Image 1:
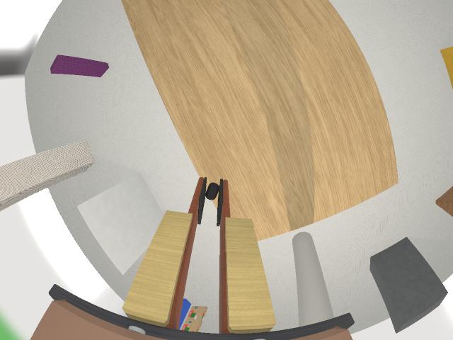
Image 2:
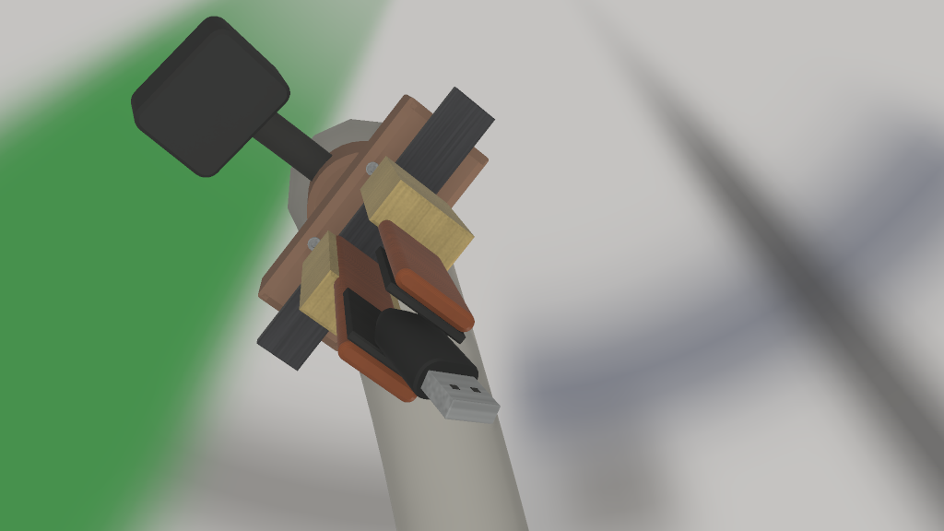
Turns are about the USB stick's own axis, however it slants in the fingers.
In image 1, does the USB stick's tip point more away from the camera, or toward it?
Away
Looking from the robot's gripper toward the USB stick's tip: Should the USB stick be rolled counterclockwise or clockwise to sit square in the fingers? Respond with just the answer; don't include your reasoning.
Counterclockwise
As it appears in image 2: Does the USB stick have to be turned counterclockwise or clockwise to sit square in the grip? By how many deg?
18° clockwise
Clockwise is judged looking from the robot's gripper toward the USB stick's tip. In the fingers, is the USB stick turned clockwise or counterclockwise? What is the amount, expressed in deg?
18° clockwise
